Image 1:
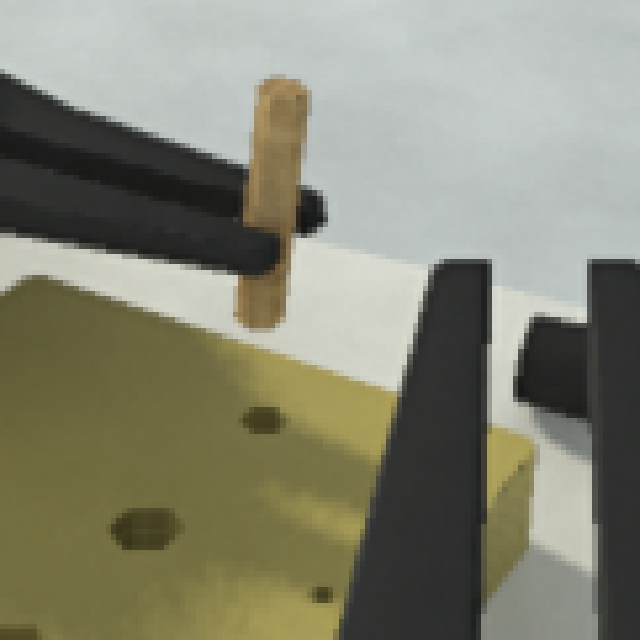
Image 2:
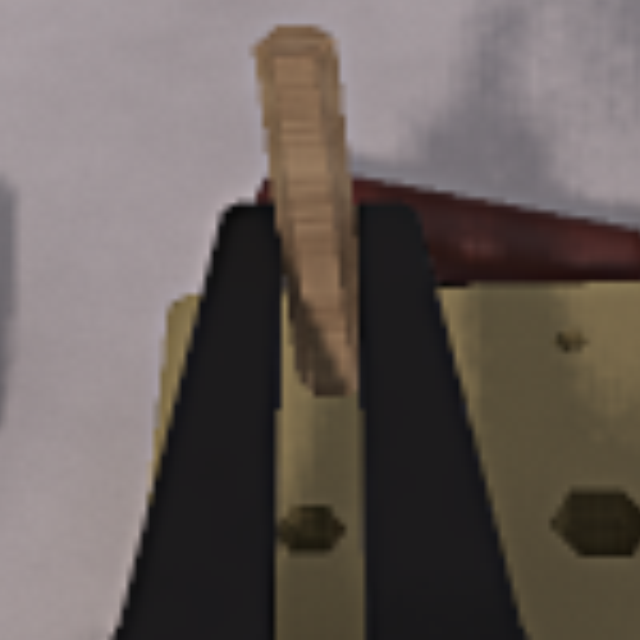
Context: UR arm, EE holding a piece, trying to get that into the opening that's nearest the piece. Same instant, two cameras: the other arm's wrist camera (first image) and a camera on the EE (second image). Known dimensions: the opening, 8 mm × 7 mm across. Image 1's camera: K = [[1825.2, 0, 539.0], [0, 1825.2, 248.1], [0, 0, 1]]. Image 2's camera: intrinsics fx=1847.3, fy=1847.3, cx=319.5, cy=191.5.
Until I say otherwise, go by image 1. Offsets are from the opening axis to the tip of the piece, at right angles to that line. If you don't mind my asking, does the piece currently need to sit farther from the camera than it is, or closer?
farther

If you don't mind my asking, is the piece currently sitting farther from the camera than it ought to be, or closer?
closer

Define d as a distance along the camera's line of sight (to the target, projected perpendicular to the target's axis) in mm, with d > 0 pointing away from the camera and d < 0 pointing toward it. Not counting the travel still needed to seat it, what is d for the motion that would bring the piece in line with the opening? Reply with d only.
3

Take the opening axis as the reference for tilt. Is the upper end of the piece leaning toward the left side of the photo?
No

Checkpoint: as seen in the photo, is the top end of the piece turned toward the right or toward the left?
right

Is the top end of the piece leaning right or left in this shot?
Right.
